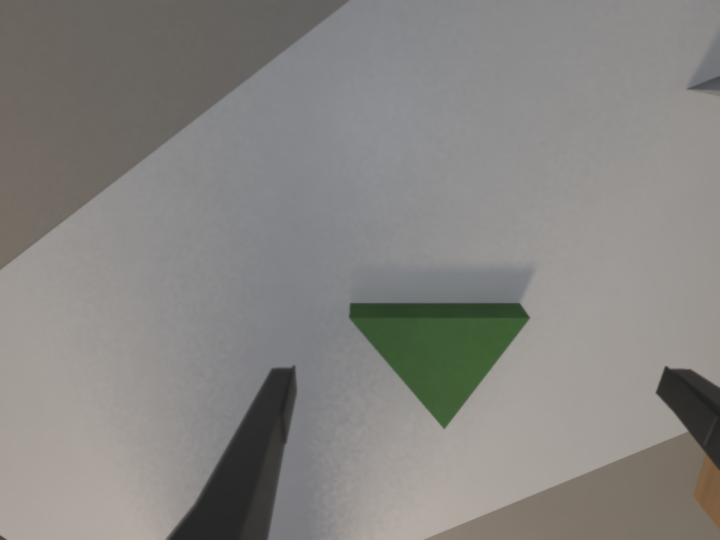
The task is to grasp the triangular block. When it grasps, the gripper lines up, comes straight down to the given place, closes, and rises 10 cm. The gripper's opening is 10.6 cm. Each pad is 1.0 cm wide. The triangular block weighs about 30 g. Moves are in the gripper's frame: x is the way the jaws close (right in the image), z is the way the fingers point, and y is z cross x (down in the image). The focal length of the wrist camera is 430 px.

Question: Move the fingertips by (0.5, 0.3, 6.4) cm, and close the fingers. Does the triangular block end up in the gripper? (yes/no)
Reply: no
